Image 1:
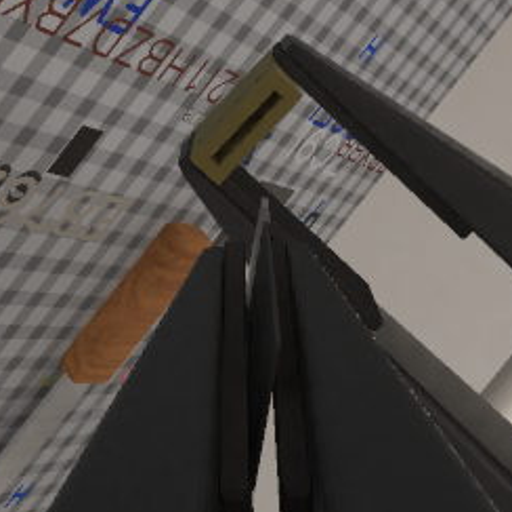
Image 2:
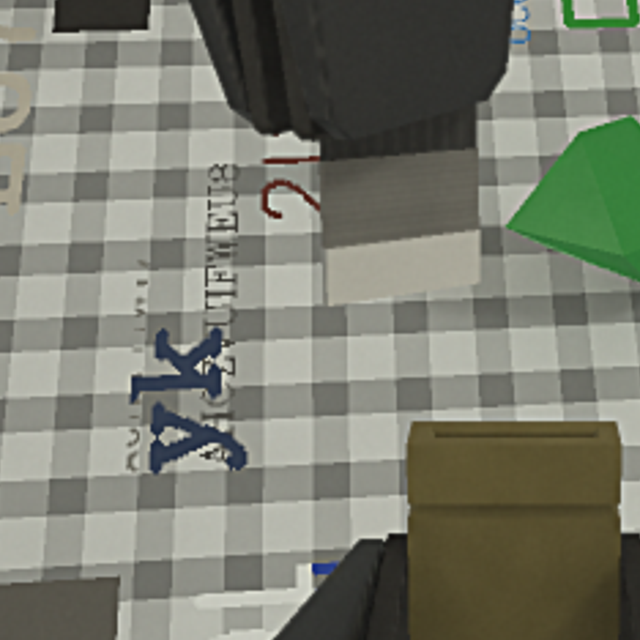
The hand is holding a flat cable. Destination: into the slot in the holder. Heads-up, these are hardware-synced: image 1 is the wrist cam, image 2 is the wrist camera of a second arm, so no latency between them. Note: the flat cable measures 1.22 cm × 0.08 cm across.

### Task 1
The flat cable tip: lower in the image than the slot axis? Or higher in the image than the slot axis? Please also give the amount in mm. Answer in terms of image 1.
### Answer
Lower, 11.9 mm

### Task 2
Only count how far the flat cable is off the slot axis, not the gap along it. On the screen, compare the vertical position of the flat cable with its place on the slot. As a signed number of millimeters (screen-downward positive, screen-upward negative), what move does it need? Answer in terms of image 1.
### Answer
-11.9 mm

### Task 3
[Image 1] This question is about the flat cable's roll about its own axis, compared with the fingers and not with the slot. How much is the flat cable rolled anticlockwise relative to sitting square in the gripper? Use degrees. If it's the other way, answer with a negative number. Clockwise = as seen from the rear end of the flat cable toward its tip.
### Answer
-12

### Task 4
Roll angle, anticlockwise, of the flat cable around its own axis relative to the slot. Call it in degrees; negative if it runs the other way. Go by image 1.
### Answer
33
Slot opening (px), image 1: (246, 127)
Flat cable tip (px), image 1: (256, 246)
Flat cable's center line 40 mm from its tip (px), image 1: (264, 402)
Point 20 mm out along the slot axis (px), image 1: (247, 161)
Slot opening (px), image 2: (514, 432)
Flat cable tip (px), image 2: (404, 293)
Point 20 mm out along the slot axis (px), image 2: (514, 187)
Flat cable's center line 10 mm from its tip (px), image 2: (401, 154)
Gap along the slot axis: 13.8 mm
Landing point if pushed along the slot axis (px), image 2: (407, 476)
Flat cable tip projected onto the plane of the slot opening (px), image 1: (254, 214)
